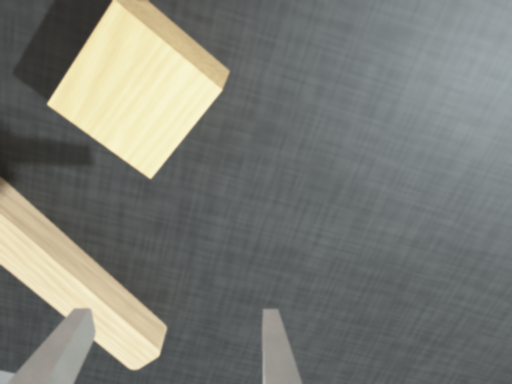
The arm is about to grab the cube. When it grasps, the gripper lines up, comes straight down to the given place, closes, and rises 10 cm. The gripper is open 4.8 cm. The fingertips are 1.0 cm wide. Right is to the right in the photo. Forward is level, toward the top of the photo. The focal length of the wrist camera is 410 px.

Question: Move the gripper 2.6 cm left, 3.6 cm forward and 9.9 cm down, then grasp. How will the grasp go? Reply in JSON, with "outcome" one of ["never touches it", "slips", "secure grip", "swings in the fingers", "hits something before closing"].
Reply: {"outcome": "hits something before closing"}

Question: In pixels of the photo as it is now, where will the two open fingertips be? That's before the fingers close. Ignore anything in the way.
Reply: [101, 112] and [204, 112]

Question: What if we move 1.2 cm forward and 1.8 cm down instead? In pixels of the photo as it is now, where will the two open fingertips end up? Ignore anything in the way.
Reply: [108, 247] and [262, 248]
